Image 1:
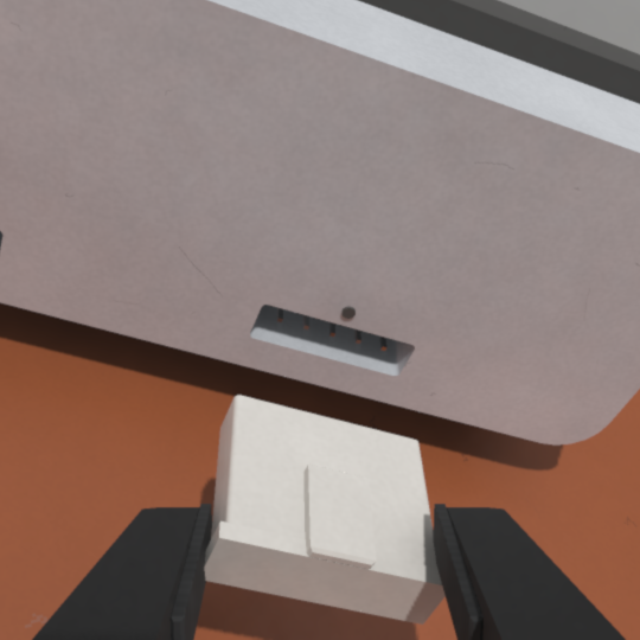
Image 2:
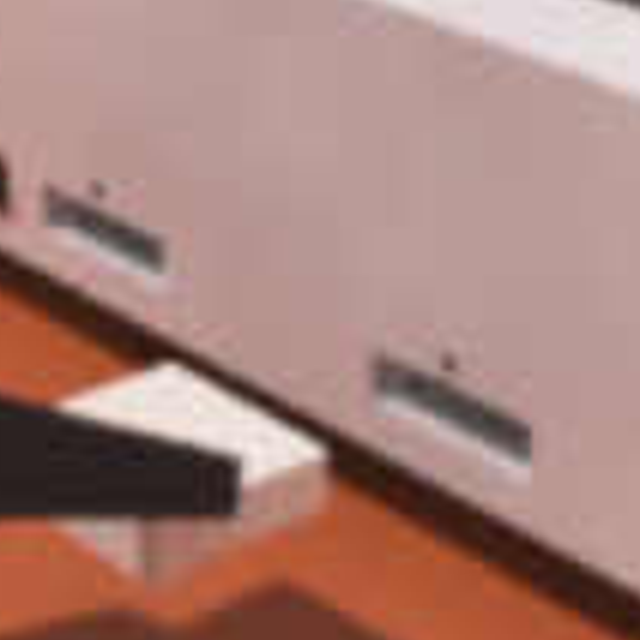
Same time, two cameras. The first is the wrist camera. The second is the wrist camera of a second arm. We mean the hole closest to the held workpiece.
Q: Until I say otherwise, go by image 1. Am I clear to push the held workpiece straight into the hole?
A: No. Tilt the held workpiece's back end 2° away from the camera, pivoting on its leading end. Shift the held workpiece 2.0 mm right and 6.5 mm away from the camera. Then slide it straight in.

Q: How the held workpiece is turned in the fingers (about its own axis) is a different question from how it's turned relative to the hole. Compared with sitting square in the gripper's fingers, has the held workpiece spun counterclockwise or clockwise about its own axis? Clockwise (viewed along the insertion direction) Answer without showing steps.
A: Clockwise
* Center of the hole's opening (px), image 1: (332, 341)
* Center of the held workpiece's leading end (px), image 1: (320, 434)
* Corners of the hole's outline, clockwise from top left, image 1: (263, 303), (416, 346), (397, 377), (248, 336)
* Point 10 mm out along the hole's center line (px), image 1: (334, 390)
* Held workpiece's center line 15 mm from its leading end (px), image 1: (324, 535)
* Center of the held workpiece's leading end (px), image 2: (247, 434)
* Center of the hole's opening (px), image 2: (449, 414)
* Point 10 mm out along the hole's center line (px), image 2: (379, 446)
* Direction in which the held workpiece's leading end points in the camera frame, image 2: [0.68, -0.30, 0.67]
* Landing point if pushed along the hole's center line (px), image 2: (421, 357)
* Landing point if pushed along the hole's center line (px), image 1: (318, 308)
